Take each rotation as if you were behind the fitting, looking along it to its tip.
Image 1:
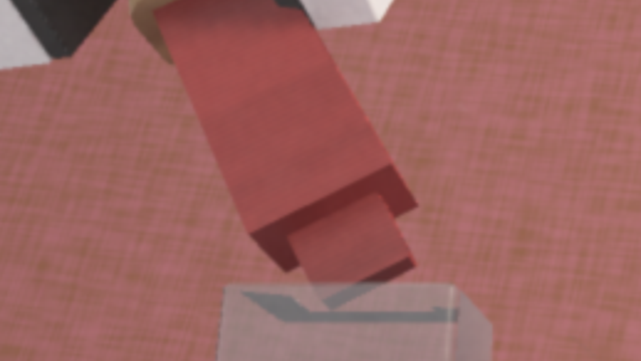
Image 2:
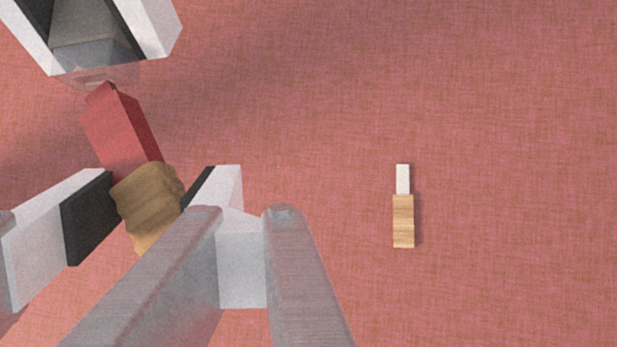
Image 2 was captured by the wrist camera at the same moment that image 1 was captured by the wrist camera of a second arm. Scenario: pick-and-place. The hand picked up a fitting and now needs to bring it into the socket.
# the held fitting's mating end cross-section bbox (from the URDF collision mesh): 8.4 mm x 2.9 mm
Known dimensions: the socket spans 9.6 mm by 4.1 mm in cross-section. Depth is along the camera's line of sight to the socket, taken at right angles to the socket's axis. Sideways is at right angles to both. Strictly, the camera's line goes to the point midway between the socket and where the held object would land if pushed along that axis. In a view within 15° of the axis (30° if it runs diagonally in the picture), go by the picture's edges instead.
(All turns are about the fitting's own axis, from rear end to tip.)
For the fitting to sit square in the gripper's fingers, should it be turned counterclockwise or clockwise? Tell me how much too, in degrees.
18.6° clockwise
